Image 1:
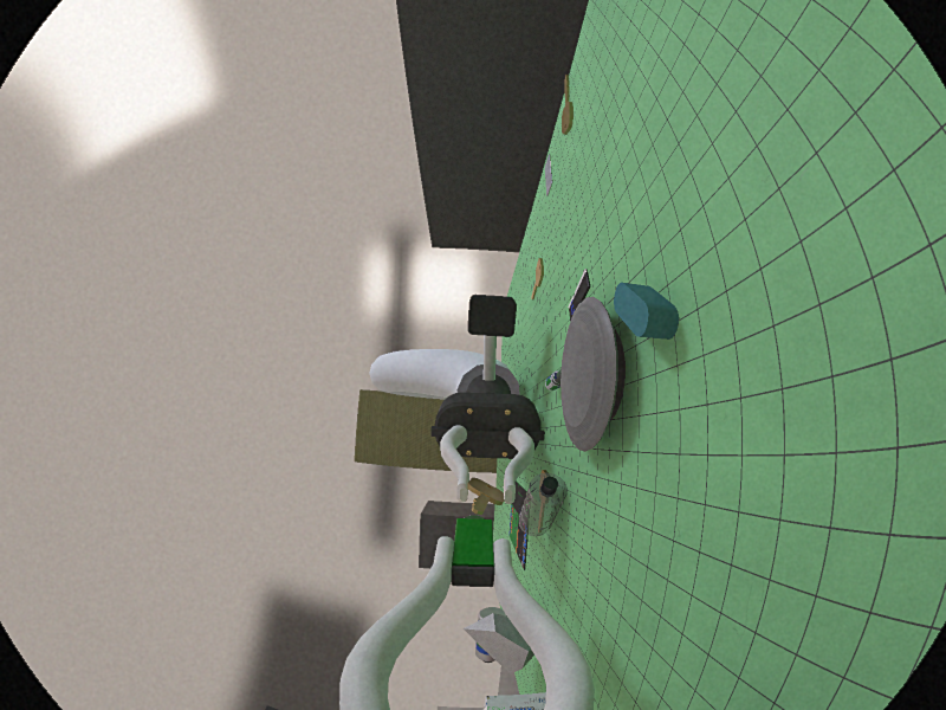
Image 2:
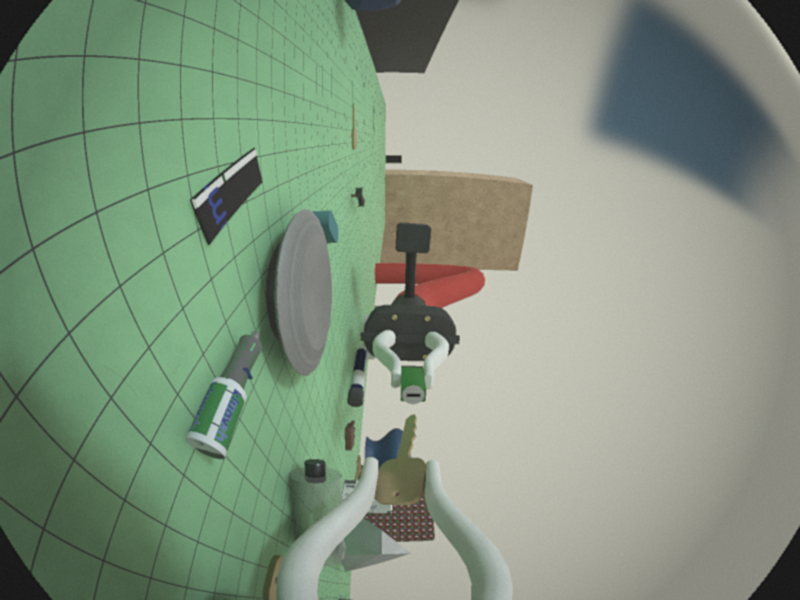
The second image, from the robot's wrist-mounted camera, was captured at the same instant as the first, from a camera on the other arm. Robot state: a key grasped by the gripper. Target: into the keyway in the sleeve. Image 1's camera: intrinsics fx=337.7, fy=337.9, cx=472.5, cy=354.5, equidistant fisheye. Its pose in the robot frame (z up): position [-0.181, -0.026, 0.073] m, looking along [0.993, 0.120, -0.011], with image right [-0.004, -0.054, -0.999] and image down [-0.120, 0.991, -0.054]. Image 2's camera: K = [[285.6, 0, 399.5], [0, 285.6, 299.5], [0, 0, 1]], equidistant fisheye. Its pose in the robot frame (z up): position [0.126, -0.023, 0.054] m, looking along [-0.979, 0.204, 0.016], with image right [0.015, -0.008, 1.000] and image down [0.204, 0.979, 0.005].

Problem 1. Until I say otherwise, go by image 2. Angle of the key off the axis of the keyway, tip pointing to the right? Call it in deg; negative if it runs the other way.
10.9
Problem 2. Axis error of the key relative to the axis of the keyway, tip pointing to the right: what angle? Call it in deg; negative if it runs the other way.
10.9
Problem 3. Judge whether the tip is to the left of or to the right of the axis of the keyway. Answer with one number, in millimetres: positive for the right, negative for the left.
-1
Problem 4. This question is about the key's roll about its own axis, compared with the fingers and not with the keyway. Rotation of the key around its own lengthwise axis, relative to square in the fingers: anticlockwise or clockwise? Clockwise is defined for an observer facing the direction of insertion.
Anticlockwise
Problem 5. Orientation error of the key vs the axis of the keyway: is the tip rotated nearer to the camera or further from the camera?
Nearer
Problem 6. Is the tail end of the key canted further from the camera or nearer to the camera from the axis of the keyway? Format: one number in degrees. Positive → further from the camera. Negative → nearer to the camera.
14.7
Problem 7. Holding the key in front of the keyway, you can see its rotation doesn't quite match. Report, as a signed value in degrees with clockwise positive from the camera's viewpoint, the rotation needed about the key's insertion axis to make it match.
+24.9 degrees
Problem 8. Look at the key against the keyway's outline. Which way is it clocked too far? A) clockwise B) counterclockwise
B
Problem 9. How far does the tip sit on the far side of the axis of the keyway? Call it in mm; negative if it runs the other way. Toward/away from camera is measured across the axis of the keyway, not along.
3
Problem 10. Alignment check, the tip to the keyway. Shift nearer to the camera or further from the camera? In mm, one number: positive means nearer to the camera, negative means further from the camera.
3
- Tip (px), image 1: (475, 511)
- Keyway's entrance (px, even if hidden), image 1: (474, 526)
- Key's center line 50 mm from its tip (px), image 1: (487, 489)
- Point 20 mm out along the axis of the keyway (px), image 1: (474, 505)
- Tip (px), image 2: (413, 415)
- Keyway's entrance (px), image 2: (413, 395)
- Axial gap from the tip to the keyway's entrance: 19 mm
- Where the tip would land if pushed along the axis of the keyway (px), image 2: (412, 399)
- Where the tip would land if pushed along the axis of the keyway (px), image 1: (474, 532)
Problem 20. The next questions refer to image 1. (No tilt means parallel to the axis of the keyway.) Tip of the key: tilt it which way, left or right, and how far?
9.1° to the right
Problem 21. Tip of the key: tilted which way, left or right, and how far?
9.1° to the left
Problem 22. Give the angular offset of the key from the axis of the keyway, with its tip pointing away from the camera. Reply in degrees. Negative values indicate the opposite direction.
-15.8
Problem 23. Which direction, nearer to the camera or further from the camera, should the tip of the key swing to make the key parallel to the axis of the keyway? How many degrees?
Further, 15.8°
